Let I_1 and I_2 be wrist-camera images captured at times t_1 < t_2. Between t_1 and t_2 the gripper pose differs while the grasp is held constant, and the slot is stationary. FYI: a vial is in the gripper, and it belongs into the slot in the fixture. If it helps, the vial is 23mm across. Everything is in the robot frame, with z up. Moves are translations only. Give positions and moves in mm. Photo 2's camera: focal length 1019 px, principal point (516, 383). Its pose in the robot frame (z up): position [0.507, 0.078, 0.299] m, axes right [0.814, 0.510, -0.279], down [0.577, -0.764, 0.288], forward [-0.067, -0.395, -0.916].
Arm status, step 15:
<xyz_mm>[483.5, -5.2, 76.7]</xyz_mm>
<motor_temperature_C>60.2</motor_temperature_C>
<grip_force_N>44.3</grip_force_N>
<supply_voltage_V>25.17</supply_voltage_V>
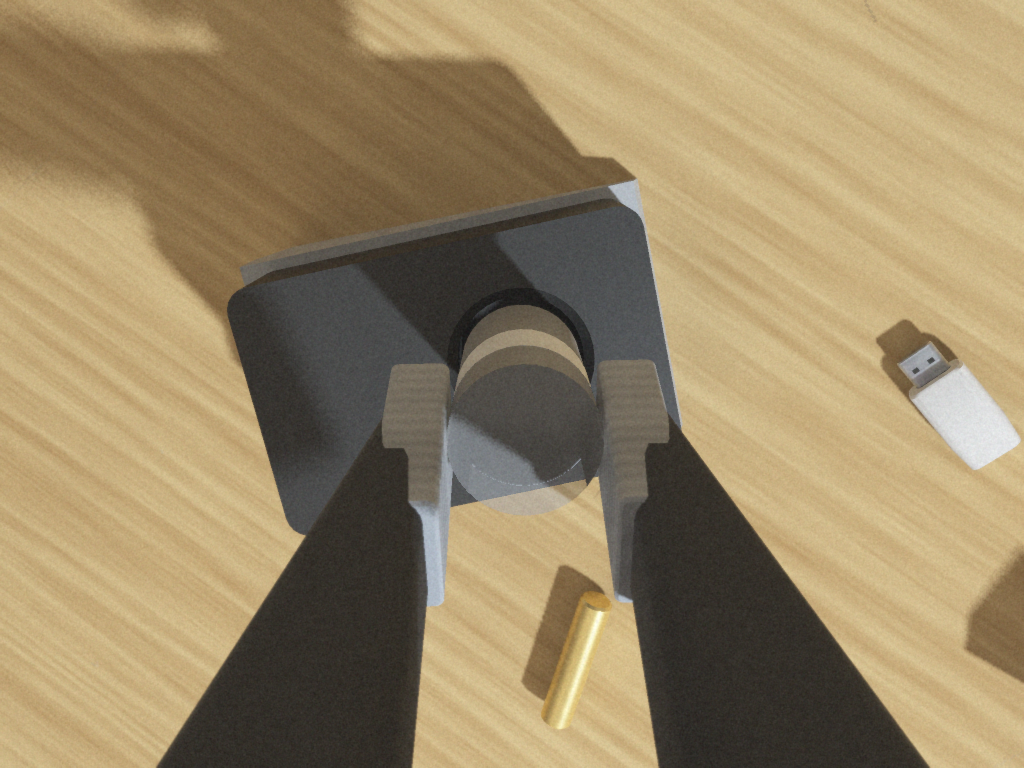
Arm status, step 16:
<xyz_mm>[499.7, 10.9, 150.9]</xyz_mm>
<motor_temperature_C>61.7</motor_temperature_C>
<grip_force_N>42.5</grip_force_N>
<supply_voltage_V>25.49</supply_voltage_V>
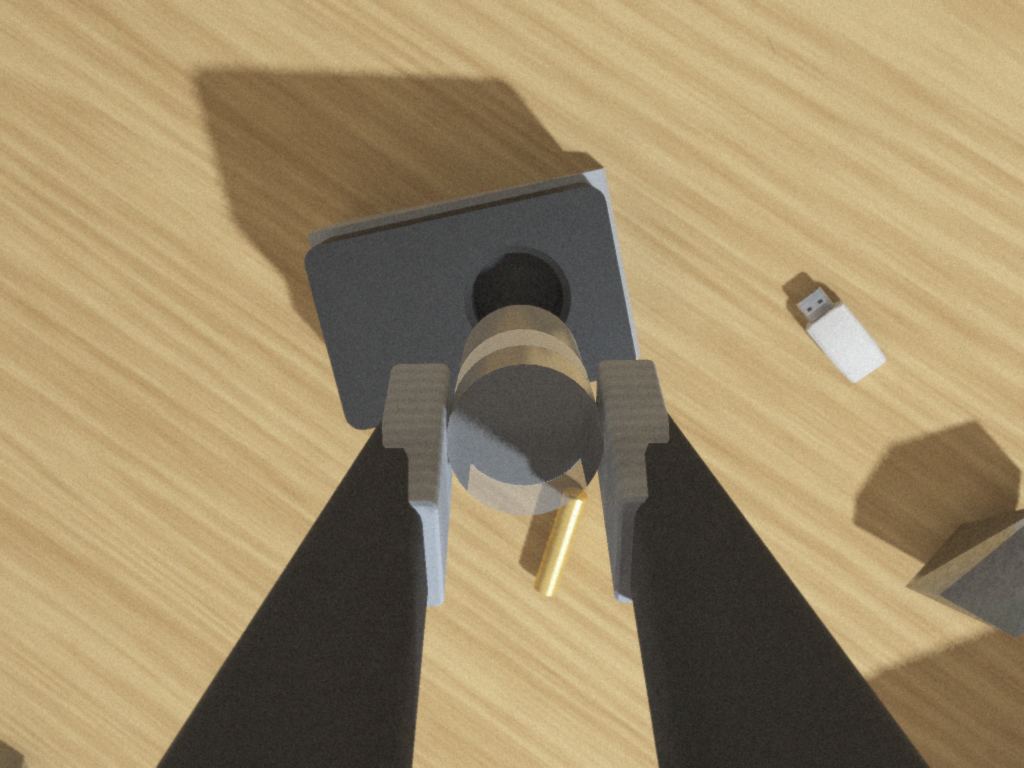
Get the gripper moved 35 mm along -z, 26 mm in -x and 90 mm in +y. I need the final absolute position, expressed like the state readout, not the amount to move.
[473.7, 100.9, 115.9]

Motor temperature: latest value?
61.7 C

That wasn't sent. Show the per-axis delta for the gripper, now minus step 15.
[16.2, 16.1, 74.2]
